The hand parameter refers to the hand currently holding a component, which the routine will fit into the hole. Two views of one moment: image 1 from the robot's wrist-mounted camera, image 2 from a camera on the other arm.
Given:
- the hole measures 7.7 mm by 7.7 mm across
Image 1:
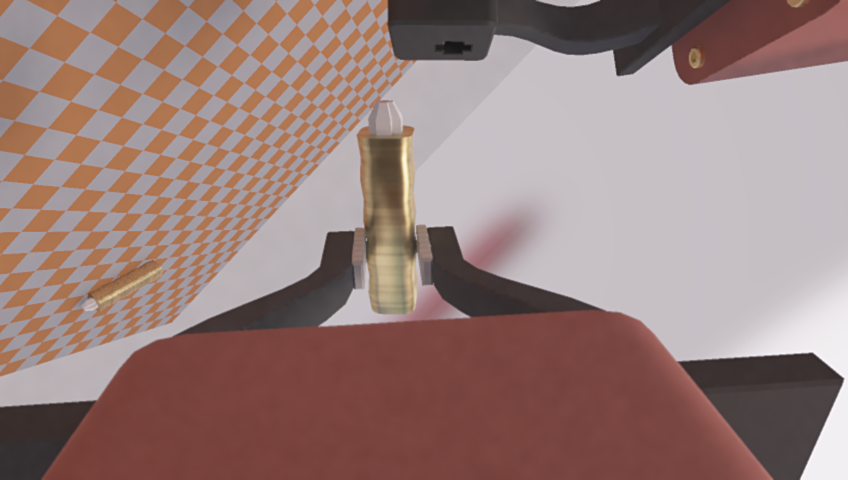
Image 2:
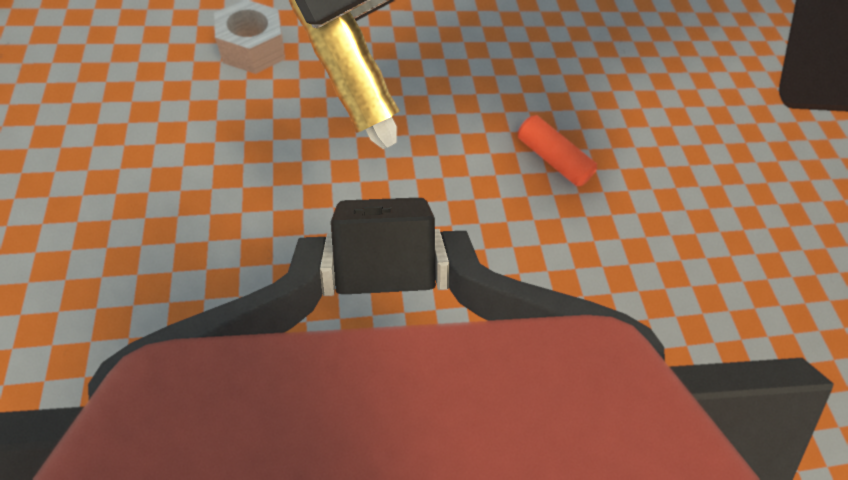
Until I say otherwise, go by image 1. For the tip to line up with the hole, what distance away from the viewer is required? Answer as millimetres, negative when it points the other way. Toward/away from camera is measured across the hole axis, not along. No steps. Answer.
4
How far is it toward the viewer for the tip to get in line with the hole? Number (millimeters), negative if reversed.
-4
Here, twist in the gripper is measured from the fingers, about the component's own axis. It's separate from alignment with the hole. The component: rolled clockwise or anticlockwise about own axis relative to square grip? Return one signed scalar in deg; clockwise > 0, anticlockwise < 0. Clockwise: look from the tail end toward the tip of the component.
-8
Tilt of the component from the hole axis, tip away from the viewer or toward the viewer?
toward
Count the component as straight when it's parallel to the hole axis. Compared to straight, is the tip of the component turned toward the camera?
Yes
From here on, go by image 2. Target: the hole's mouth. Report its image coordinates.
(372, 210)
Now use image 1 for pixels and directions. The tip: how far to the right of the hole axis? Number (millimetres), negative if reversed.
-14
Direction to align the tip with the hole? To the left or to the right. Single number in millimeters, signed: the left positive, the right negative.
-14
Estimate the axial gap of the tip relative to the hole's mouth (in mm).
13
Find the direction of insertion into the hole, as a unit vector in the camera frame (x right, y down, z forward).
[0.01, -1.00, -0.02]
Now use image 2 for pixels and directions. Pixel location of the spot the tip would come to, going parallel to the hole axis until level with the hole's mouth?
(391, 197)
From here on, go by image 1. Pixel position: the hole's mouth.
(453, 48)
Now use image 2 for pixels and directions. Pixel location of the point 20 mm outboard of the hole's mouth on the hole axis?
(367, 116)
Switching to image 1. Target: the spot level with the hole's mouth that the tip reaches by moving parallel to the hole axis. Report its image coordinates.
(385, 40)
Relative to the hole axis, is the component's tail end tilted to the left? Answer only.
no
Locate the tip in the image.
(384, 101)
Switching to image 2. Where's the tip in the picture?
(389, 145)
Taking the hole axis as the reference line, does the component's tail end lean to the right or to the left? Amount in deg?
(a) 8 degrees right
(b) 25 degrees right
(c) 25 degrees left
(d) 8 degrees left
c
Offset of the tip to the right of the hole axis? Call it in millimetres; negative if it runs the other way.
4
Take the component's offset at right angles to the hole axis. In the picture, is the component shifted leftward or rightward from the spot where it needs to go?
It's shifted rightward.
